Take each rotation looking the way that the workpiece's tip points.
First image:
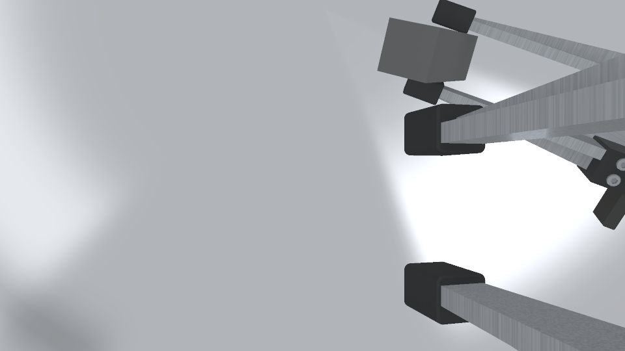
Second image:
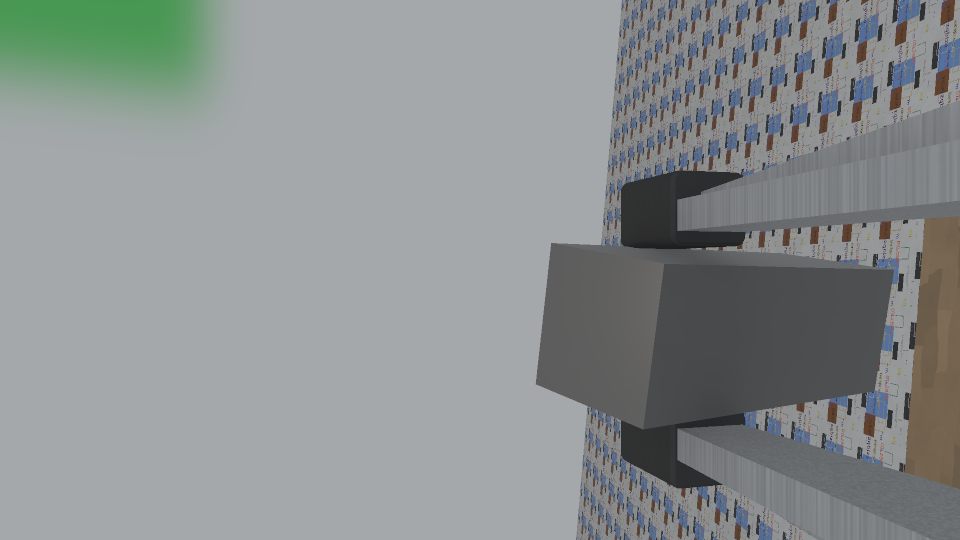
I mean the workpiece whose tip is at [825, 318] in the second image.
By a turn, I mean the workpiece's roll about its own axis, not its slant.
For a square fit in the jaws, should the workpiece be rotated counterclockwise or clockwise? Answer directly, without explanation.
Counterclockwise
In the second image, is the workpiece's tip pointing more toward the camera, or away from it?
Away
